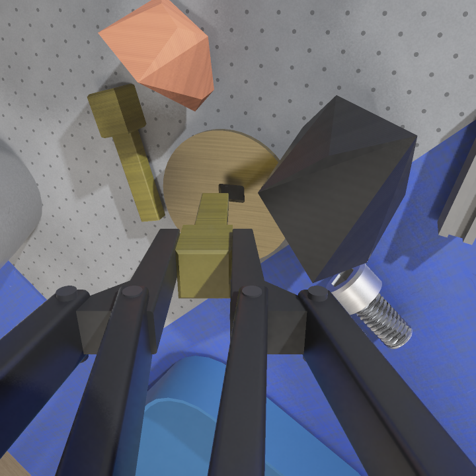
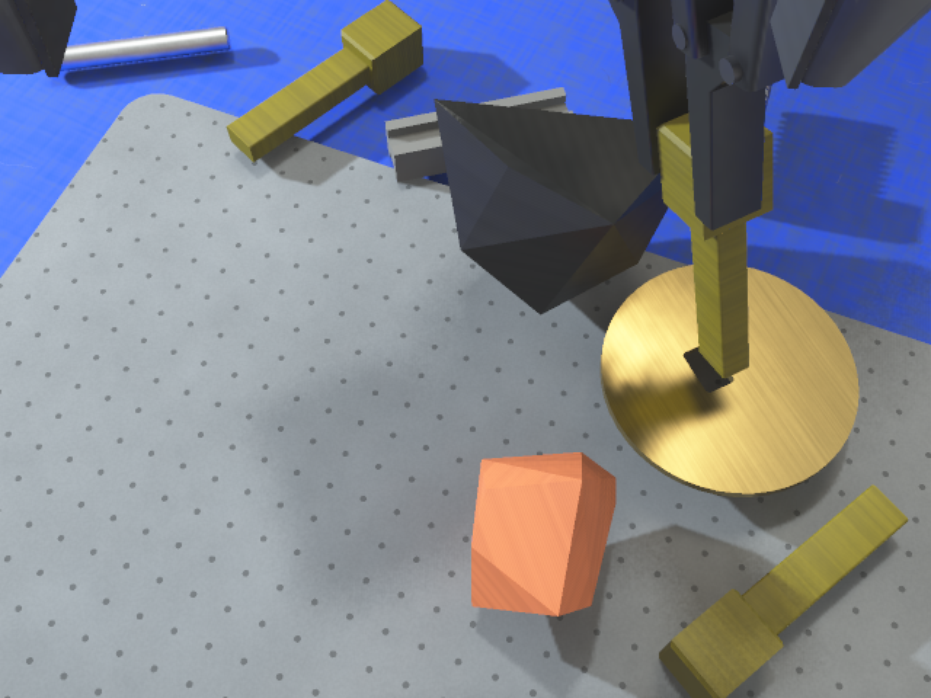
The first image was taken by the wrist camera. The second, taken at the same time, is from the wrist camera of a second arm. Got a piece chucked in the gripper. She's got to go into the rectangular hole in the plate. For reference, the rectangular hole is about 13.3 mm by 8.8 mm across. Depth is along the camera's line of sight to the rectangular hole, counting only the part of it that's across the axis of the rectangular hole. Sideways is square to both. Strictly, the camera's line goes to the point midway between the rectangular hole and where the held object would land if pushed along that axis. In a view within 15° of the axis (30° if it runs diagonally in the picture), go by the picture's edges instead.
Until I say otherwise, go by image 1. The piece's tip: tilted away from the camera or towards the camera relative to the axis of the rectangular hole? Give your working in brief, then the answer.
Tip at (215, 200)
50 mm back along its center line: (208, 247)
If it were straight, that would be at (160, 252)
The difference has a component of 31.5 px towards the camera
At about 2.12 px/mm, that's 31.5 / 2.12 = 14.9 mm
Its back end leans asin(14.9 / 50) = 17° that way, so its tip points away from the camera
So: away
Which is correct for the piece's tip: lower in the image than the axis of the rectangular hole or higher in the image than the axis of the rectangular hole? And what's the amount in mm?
higher, 2.6 mm
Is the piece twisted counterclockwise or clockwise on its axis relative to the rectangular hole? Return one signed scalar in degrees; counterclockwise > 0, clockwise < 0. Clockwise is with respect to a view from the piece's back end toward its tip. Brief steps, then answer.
Across its tip, its midline runs from (202, 200) to (228, 200)
Matched to the rectangular hole, that would run from (202, 201) to (228, 200)
So it's rolled about 2° clockwise
So: -2
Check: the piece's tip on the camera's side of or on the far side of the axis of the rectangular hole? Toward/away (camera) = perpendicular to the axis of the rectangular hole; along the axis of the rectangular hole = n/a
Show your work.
Image 1: tip at (215, 200), rectangular hole at (231, 193)
Image 2: tip at (723, 358), rectangular hole at (708, 367)
Let g be the gap along the axis, d the offset away from image 1's camera, and s the offset downward in image 1
s ≈ -2.6 mm
In image 1 it looks 7.7 mm out along the axis: 0.51 g + 0.86 d + 0.01 s = 7.7
In image 2 it looks 2.5 mm across the axis (right is positive): 0.98 d - 0.18 s = 2.5
Solving: g = 11.7 mm, d = 2.1 mm
So: far side
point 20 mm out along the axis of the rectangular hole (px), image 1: (214, 209)
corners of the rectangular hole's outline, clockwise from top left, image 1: (218, 183), (244, 185), (244, 203), (219, 200)
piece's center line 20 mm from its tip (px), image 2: (721, 302)
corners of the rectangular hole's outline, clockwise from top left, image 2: (681, 354), (708, 341), (735, 381), (707, 394)
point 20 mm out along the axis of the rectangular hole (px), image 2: (725, 332)
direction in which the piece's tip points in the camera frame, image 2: [0.21, 0.69, 0.69]
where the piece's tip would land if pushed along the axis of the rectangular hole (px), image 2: (713, 378)
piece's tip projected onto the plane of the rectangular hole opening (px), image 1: (225, 191)
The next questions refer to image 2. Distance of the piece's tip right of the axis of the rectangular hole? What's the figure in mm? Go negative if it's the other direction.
+2.5
